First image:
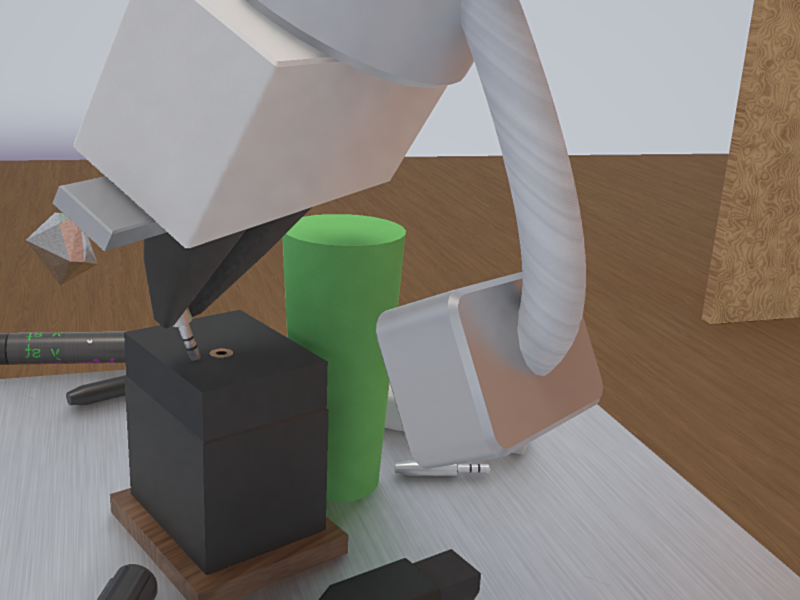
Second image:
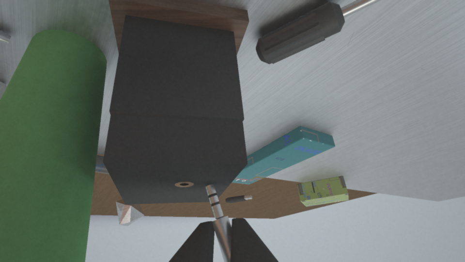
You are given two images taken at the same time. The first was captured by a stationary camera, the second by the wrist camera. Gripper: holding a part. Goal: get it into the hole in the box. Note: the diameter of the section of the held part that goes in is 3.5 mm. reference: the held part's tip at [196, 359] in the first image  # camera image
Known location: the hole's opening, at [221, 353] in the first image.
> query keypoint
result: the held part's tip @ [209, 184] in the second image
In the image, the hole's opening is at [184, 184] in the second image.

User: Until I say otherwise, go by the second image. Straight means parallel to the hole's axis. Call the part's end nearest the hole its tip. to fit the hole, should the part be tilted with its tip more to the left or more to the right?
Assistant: right
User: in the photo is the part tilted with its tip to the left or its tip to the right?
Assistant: left
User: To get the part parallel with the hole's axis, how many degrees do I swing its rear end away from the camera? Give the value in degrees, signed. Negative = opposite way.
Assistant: -6.6
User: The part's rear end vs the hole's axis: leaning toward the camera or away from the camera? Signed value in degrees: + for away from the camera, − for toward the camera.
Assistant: 6.6
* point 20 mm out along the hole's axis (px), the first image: [220, 295]
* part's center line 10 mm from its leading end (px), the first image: [186, 332]
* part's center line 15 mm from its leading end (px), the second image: [220, 221]
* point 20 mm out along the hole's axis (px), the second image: [184, 237]
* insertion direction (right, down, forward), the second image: [-0.08, -0.89, 0.46]
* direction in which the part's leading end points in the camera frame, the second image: [-0.33, -0.89, 0.30]
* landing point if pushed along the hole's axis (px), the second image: [209, 183]
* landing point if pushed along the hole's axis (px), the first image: [196, 360]
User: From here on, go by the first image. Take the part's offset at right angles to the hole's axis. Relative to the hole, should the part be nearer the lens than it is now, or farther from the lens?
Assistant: Farther
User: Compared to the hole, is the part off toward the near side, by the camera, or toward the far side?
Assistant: Toward the near side, 5.8 mm.
